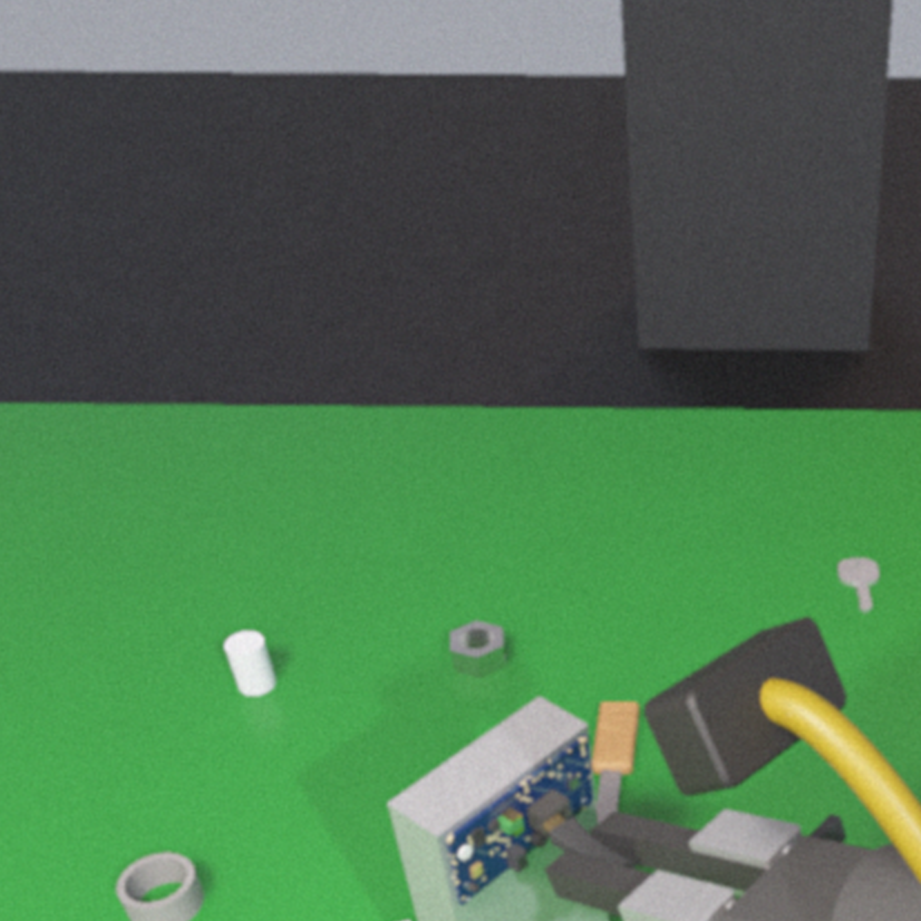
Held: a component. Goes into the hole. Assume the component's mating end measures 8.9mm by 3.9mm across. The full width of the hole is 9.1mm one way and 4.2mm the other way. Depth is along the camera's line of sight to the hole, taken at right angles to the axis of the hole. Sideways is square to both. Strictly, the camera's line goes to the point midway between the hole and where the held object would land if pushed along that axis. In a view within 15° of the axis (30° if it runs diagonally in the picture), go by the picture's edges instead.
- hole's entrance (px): [557, 817]
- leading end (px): [551, 821]
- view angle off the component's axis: 46°
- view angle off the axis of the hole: 57°
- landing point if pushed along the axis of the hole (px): [550, 820]
